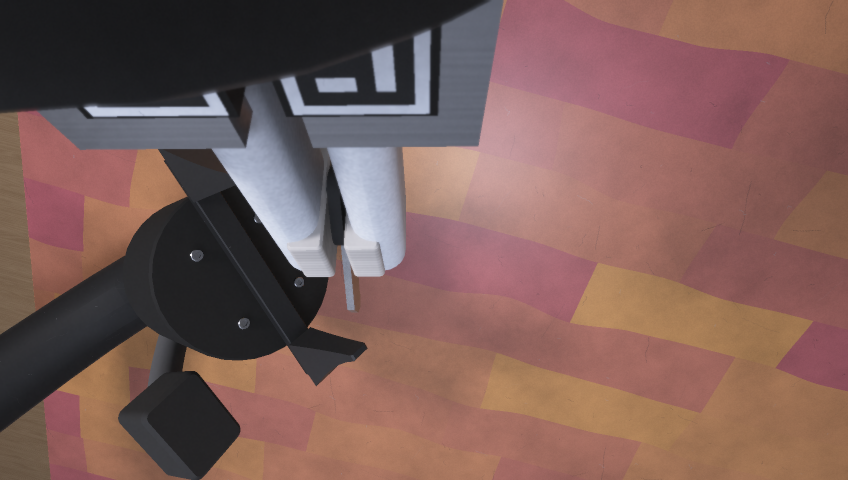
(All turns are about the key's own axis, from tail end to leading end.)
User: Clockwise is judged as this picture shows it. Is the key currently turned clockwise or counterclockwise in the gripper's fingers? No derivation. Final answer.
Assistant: Clockwise
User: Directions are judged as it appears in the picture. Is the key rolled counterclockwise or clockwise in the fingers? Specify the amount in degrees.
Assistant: 6° clockwise
